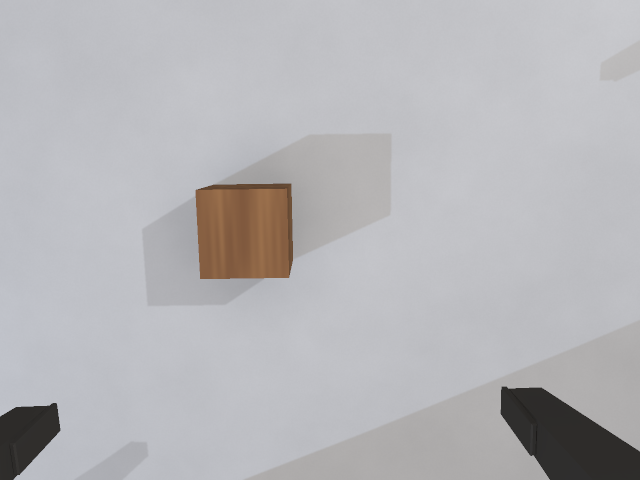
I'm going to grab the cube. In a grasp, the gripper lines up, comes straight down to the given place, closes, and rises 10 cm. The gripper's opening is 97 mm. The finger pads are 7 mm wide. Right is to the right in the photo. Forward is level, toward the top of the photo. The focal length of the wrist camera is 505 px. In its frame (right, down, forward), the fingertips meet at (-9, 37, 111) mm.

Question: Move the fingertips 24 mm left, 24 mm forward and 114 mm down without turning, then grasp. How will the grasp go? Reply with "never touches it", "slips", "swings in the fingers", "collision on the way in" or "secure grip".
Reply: secure grip

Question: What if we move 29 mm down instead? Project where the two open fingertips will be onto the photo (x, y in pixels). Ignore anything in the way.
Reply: (112, 362) and (462, 349)

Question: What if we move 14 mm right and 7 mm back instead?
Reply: (123, 447) and (559, 430)

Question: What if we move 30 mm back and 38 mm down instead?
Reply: (131, 444) and (449, 432)

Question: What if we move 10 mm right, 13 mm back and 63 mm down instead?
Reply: (183, 358) and (462, 348)

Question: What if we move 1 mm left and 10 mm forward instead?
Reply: (49, 375) and (497, 358)
